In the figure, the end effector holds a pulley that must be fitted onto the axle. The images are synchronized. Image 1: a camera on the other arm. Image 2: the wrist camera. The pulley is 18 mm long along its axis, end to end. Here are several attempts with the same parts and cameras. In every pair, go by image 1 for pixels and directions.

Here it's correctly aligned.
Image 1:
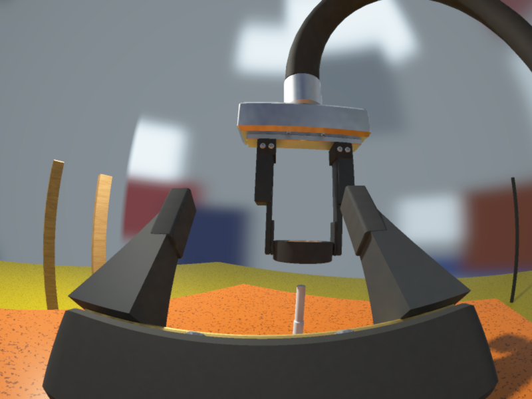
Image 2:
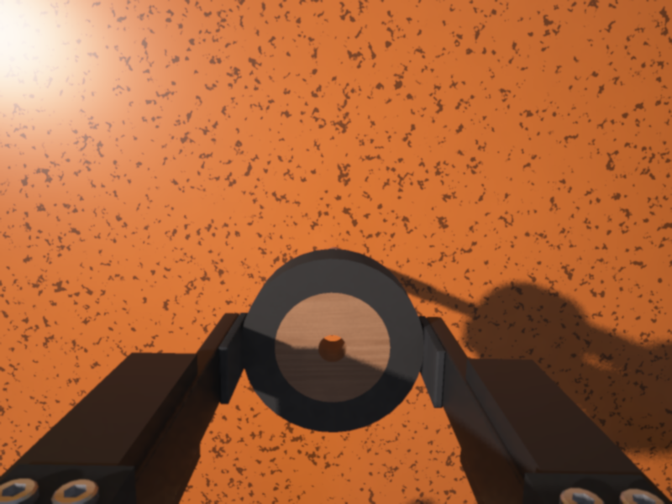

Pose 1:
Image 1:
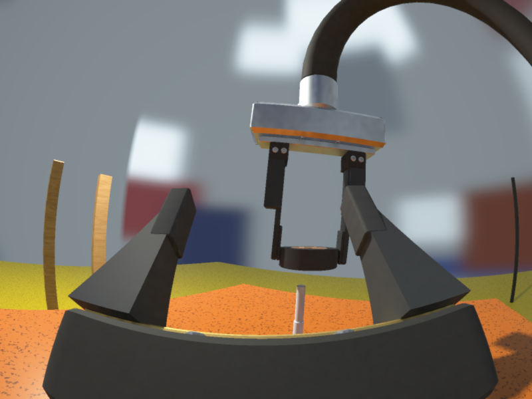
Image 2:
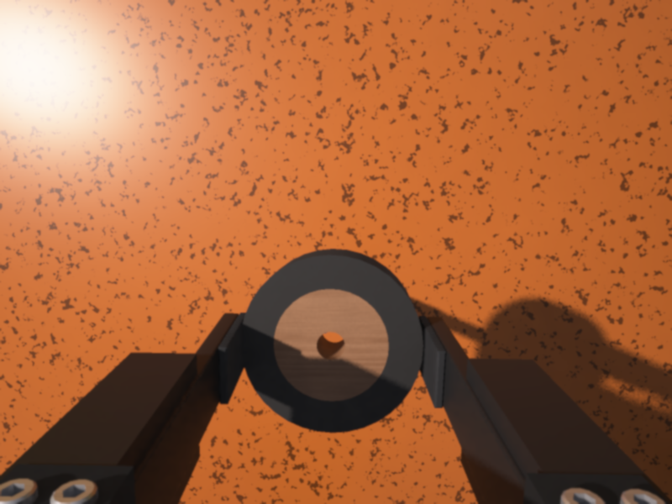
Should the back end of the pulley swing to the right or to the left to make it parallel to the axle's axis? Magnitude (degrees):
0 degrees
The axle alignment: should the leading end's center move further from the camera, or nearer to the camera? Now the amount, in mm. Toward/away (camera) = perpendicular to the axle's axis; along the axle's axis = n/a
Nearer, 3.7 mm
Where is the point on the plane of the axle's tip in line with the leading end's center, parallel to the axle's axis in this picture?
(307, 284)

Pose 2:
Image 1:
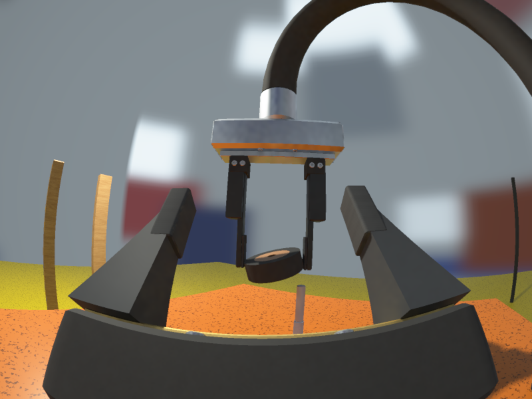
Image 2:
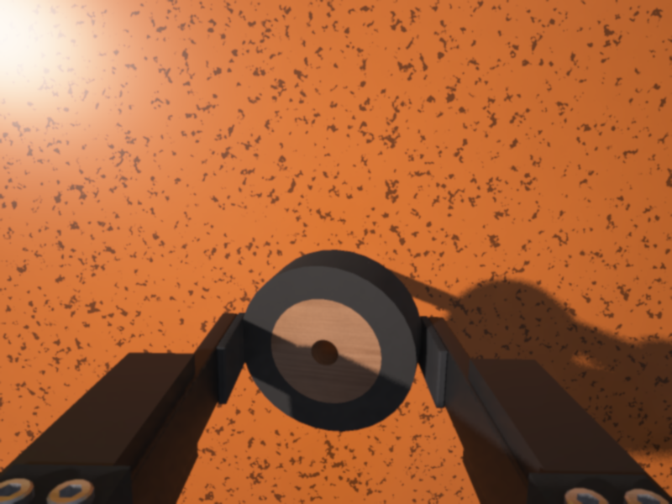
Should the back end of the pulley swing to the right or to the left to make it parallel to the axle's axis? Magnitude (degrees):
Right, 15 degrees
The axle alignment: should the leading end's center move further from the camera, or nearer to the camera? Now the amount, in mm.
Nearer, 7.5 mm
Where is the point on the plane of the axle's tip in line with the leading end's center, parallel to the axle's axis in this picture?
(275, 283)
